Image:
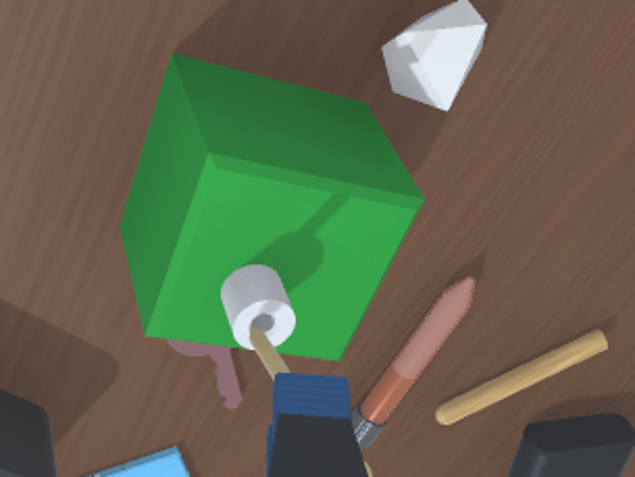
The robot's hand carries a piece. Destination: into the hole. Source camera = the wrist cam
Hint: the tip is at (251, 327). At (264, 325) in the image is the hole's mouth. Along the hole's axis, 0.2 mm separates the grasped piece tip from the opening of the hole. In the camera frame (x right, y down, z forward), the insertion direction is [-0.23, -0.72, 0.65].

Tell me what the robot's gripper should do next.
Tilt the piece's back end 6° left and 15° to the far side, pivoting on its tip. Move the piece 2.8 mm right and 1.0 mm to the far side. Then push it straight in.
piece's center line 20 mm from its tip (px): (276, 367)
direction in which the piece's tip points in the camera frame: [-0.26, -0.49, 0.83]
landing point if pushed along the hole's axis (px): (250, 327)
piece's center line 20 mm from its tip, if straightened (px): (273, 392)
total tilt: 16°
